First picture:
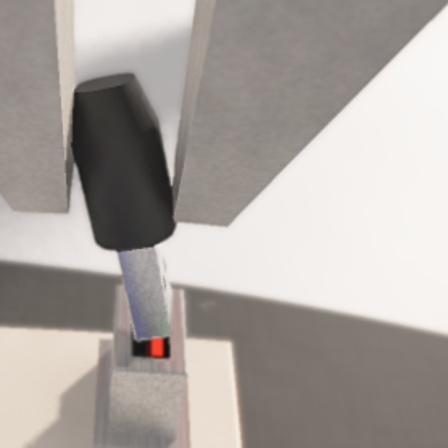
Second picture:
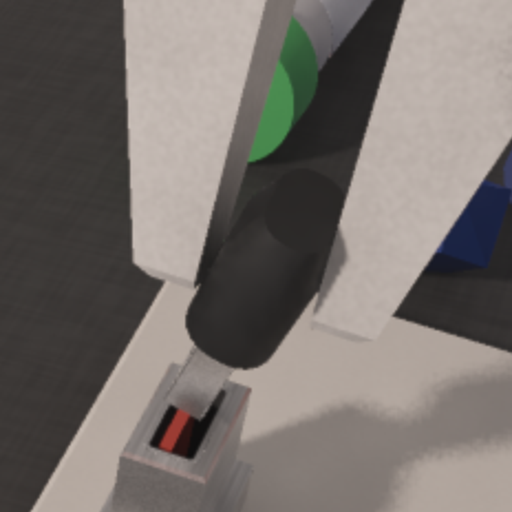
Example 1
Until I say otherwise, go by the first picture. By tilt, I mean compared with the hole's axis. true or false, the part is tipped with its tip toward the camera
true
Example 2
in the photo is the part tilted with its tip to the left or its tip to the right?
right
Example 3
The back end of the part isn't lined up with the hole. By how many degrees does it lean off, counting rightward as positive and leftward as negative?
-16°
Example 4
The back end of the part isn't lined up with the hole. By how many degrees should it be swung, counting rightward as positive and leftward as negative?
+16°
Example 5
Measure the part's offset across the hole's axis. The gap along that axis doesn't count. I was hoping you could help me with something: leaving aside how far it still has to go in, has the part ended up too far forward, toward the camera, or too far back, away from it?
forward
